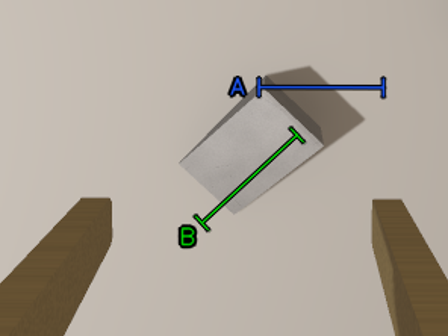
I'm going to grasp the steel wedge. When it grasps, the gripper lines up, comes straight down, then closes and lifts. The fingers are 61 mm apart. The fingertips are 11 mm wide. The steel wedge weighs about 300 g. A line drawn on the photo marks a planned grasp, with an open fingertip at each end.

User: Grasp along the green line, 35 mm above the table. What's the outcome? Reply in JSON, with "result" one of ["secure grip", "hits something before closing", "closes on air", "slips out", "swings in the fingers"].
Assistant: {"result": "closes on air"}
